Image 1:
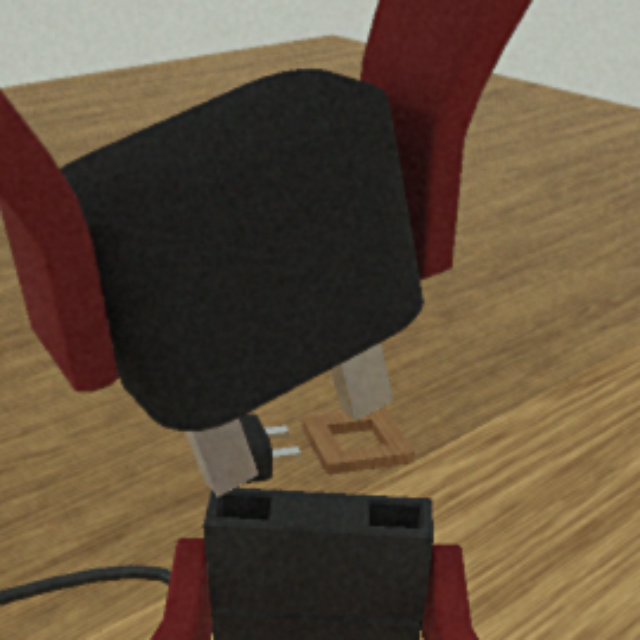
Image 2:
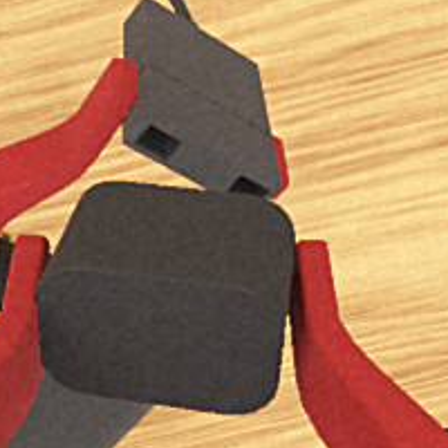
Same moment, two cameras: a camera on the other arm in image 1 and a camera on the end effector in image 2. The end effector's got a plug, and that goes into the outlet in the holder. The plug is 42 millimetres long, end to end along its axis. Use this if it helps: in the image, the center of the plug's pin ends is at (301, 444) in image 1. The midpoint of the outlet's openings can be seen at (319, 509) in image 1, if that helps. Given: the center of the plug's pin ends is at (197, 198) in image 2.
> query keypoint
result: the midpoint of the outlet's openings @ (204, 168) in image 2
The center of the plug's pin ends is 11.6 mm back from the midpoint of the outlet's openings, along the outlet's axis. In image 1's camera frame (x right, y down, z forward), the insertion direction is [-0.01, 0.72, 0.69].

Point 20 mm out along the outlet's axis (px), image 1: (322, 395)
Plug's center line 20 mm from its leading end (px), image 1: (263, 317)
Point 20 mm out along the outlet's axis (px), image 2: (211, 235)
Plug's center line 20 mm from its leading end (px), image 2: (179, 260)
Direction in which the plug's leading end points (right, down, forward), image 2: [0.20, -0.55, 0.81]
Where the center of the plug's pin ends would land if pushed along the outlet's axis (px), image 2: (194, 161)
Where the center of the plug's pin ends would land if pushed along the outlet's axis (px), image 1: (301, 507)
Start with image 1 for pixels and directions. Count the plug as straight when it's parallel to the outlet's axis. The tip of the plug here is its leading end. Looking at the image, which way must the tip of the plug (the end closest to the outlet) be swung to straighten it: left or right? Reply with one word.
left
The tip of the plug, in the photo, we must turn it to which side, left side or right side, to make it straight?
left
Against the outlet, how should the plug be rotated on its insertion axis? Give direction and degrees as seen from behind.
Clockwise 34.3°
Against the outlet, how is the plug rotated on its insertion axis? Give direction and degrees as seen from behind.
Anticlockwise 34.3°
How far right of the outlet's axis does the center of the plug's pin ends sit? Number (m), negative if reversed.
-0.0027
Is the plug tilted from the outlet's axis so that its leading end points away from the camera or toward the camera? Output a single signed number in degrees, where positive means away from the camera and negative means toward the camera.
-0.5
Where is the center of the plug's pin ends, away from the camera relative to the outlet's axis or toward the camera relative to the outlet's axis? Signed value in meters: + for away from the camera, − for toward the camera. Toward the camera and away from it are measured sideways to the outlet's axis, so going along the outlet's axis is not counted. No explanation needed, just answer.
0.0004
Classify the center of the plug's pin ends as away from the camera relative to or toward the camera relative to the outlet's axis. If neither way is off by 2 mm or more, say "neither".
neither
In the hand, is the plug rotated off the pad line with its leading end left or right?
Right
